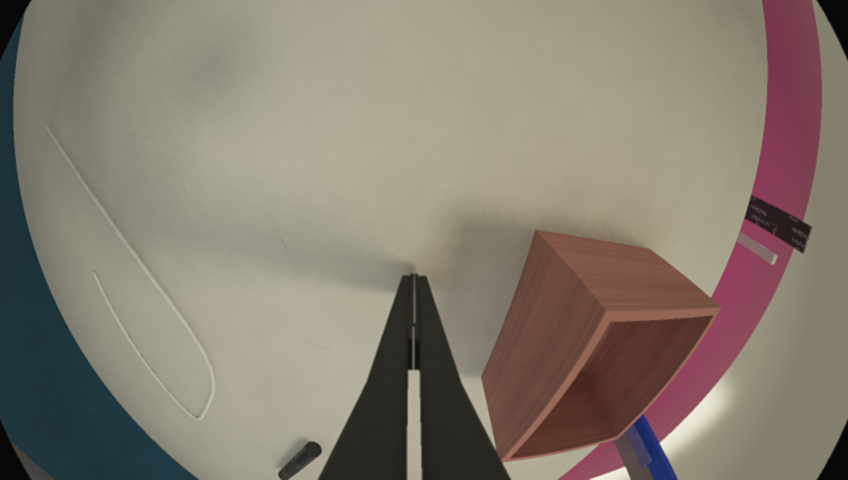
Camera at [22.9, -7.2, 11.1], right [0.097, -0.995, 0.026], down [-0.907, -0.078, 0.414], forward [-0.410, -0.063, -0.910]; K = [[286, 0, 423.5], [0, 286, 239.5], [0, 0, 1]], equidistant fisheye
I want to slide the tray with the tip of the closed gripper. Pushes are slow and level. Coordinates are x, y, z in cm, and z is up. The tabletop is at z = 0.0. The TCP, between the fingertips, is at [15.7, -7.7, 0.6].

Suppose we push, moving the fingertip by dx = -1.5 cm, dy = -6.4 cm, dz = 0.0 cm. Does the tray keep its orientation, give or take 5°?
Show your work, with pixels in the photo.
The push goes from [414, 288] to [536, 317].
In the photo, it goes mostly right.
The center of mass is at [586, 347]. Projected to the push's height, it's at [572, 325].
The push's line passes through the center of mass.
Pushing right, through the center of mass, slides it with almost no turn.
Answer: Yes.

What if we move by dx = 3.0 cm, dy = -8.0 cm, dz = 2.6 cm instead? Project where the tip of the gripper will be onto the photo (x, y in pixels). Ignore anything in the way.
[623, 268]
